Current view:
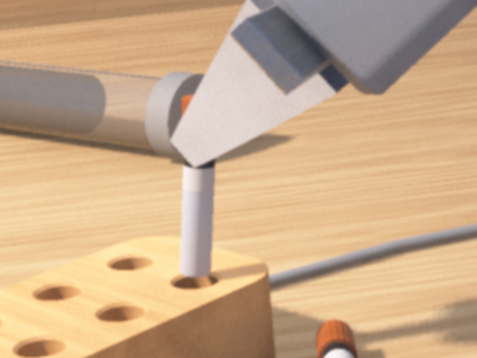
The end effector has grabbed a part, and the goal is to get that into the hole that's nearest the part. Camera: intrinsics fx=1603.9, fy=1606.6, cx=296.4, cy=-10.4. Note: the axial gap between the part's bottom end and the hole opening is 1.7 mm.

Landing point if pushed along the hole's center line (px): (196, 279)
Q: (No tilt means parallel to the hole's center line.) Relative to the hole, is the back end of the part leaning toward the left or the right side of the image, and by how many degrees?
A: Toward the right side, 7.1 degrees
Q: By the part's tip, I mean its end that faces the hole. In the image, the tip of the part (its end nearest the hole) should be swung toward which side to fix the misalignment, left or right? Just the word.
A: right
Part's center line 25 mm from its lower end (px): (199, 177)
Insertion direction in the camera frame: [0.07, 0.98, 0.18]
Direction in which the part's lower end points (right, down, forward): [-0.04, 0.99, 0.11]
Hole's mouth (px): (195, 280)
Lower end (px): (195, 273)
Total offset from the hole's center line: 0.4 mm
